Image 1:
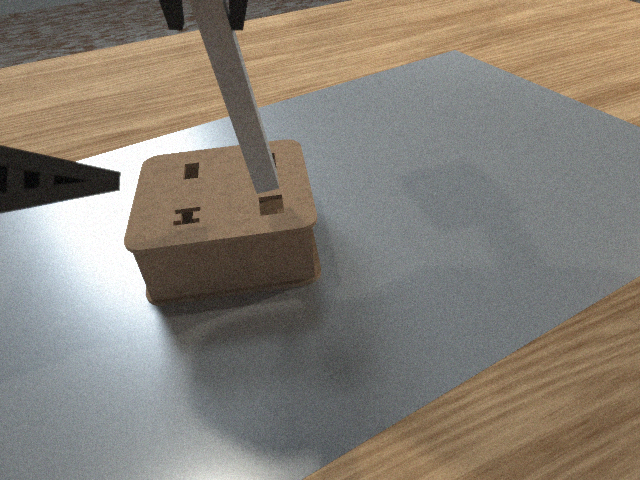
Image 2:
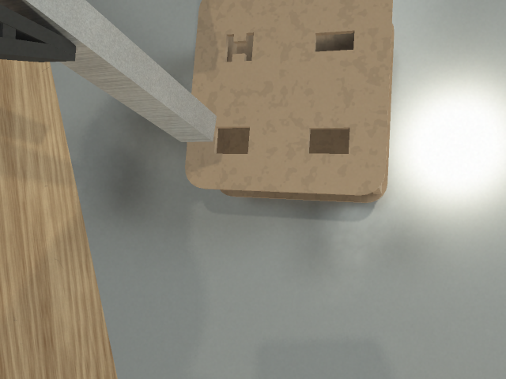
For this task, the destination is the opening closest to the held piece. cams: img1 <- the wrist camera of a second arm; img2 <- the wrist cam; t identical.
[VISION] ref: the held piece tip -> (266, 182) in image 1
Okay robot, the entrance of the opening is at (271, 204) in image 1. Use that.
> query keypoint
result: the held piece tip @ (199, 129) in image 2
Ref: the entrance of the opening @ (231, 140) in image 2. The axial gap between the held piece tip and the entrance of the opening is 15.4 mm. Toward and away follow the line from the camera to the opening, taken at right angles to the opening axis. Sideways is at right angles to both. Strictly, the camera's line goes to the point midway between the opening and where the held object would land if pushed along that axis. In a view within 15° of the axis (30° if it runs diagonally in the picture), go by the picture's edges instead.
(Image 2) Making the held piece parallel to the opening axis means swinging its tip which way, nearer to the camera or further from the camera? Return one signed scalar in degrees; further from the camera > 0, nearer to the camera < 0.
7
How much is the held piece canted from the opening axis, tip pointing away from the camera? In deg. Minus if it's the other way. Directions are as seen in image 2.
-7
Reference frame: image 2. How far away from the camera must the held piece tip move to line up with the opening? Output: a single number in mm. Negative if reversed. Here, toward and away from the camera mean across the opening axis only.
-5.3
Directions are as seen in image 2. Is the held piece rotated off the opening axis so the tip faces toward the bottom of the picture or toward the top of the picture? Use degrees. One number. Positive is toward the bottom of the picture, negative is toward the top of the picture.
5
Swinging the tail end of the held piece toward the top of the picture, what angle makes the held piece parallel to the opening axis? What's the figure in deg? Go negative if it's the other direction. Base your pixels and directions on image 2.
-5
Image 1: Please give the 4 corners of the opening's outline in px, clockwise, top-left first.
(258, 197), (281, 194), (284, 212), (260, 215)
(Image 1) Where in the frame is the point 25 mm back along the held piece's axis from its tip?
(249, 127)
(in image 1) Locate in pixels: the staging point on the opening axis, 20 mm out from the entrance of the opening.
(265, 164)
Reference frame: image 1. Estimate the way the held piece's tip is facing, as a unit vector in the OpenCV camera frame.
[0.17, 0.68, 0.71]
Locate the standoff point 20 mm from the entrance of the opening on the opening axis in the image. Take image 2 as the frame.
(209, 126)
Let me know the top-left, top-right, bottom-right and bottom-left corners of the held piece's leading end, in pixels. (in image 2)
(185, 117), (216, 116), (213, 141), (181, 142)
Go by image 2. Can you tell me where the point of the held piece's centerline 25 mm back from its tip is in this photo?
(157, 97)
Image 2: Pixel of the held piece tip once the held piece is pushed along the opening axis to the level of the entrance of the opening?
(216, 139)
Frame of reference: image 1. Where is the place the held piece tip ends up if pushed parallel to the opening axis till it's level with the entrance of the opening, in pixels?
(271, 213)
